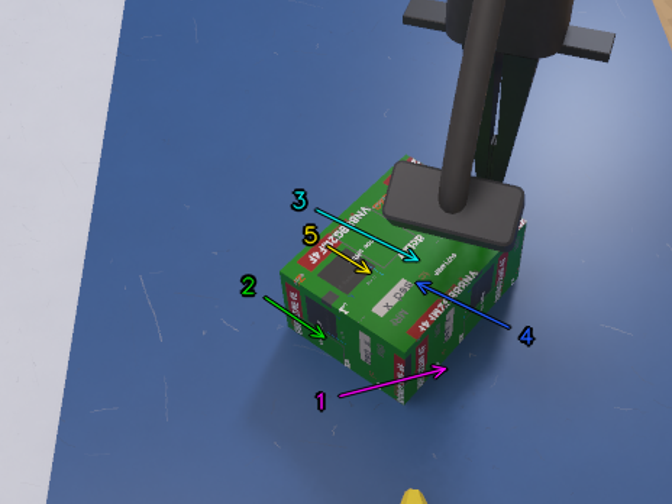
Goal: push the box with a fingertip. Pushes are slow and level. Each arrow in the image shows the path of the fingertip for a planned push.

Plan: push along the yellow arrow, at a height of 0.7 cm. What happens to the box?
It slides along with almost no turn.
